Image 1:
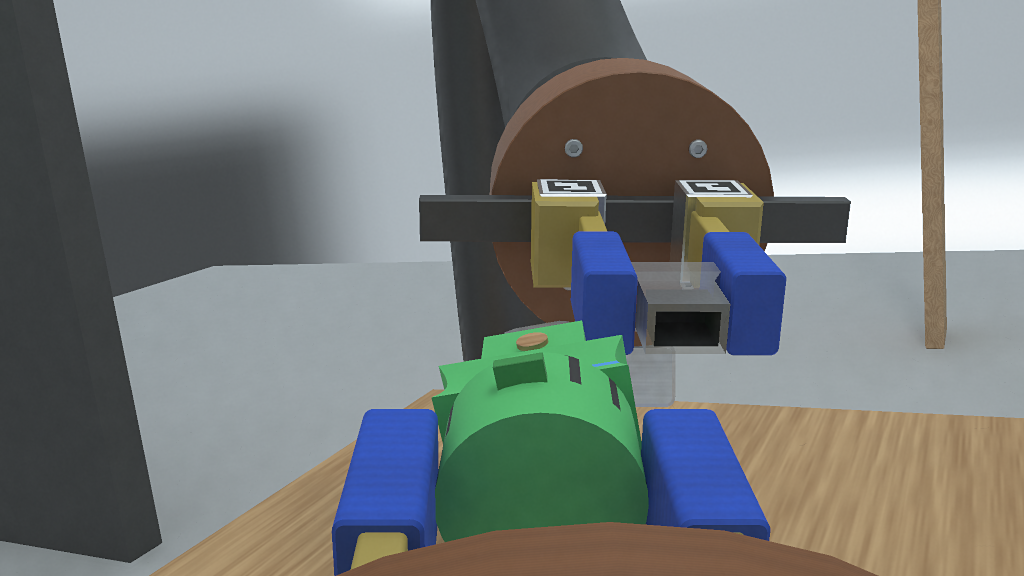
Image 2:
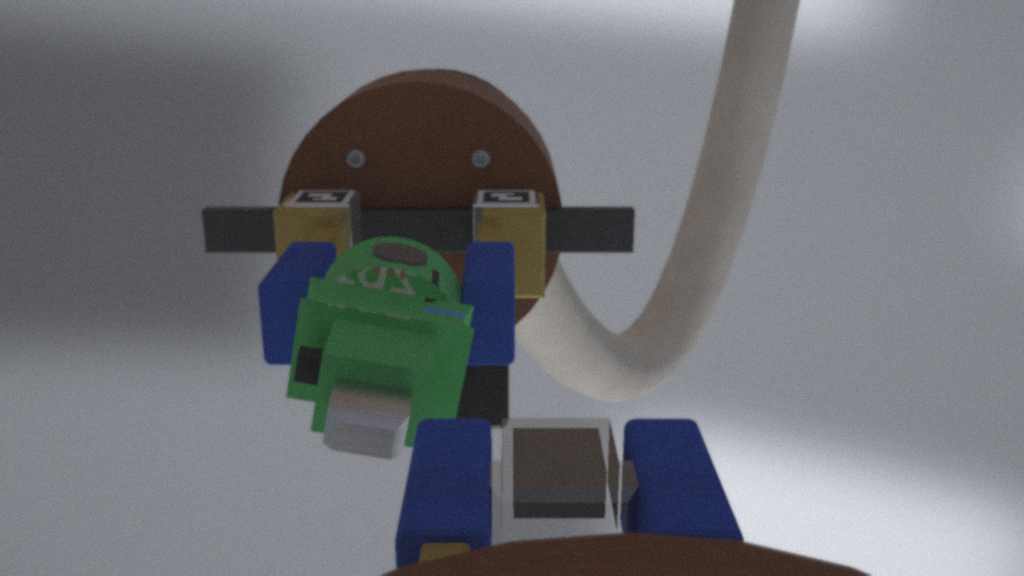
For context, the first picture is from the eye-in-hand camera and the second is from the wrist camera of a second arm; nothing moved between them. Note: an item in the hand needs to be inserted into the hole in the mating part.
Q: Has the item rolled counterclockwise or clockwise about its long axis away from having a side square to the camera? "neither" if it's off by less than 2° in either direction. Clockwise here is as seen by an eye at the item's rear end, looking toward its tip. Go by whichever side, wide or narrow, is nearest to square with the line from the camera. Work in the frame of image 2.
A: neither
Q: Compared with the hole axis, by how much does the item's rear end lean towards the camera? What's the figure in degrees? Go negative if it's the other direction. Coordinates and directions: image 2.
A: +1
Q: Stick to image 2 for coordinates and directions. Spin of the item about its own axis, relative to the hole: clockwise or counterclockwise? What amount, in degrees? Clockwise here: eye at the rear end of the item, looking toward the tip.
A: 12° counterclockwise
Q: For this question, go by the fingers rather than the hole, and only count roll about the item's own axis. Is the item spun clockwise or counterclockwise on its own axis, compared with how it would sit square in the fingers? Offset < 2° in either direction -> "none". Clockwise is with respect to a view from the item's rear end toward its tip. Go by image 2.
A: Counterclockwise
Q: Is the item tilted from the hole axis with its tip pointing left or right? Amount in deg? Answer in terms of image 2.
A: 3° right
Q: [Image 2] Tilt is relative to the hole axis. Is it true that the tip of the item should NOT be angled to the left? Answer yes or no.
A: no
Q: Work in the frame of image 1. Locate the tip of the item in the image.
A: [539, 336]
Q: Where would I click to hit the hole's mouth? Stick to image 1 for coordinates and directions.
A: [687, 329]
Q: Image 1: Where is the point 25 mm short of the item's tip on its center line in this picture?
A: [540, 392]
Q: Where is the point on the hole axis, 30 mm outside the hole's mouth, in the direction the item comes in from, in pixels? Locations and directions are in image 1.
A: [720, 394]
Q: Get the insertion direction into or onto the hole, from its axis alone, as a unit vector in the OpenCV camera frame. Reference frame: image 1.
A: [-0.02, -0.33, 0.94]
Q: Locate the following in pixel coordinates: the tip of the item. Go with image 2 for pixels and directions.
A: [363, 440]
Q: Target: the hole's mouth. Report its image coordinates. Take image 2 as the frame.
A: [555, 449]
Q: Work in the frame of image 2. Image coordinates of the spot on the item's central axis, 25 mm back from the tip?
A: [377, 372]
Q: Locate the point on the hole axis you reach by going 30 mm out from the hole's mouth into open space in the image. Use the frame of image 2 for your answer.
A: [547, 371]
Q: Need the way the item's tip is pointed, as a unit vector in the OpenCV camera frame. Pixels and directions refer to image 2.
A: [0.04, 0.33, -0.94]
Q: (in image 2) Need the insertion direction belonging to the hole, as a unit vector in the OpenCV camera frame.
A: [0.00, 0.32, -0.95]
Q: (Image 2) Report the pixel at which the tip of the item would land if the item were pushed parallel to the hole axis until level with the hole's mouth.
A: [363, 441]
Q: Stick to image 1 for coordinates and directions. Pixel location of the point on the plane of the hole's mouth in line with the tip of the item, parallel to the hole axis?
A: [539, 335]
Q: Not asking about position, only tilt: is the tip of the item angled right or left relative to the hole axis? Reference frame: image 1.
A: Right
